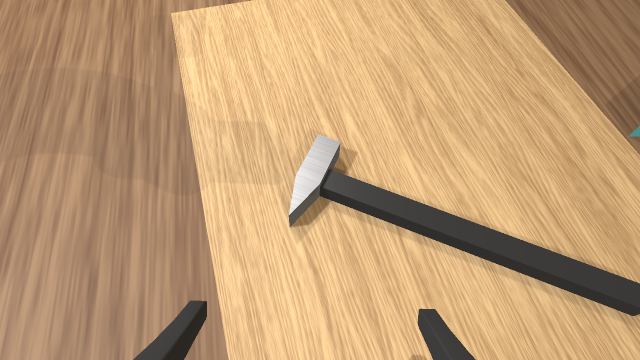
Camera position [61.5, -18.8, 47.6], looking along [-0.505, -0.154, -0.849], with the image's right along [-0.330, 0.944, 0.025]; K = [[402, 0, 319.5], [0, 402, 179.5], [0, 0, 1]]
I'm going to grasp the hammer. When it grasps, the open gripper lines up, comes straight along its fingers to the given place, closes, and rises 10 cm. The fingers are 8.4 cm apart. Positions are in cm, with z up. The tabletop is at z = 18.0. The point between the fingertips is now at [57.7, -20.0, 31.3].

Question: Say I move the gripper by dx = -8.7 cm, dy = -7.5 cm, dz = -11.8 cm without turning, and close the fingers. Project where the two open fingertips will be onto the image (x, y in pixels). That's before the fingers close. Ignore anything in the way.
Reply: [205, 208] and [312, 212]

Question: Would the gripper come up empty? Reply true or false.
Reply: true
